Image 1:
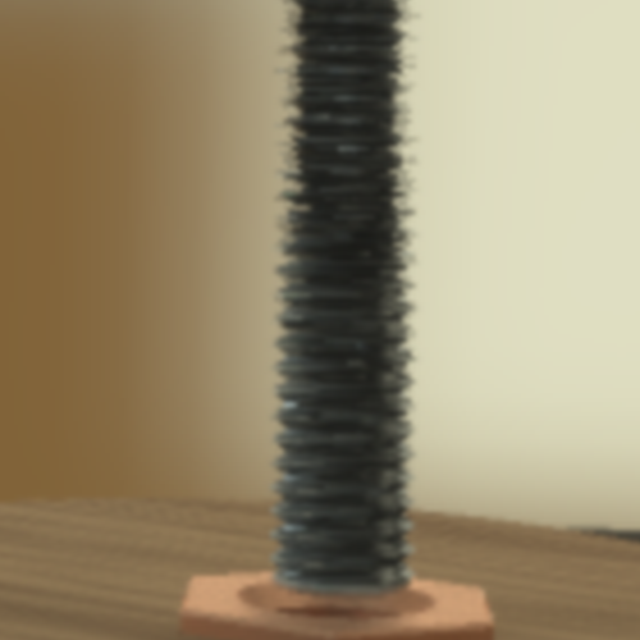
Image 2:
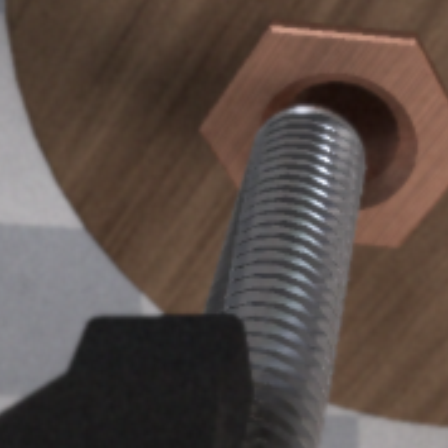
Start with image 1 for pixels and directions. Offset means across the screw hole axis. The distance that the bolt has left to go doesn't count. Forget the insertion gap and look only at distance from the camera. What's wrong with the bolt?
Too close to the camera.
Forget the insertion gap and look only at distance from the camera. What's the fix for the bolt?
Move it away from the camera.
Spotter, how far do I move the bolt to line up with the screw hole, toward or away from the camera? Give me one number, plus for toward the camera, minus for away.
-2.7 mm
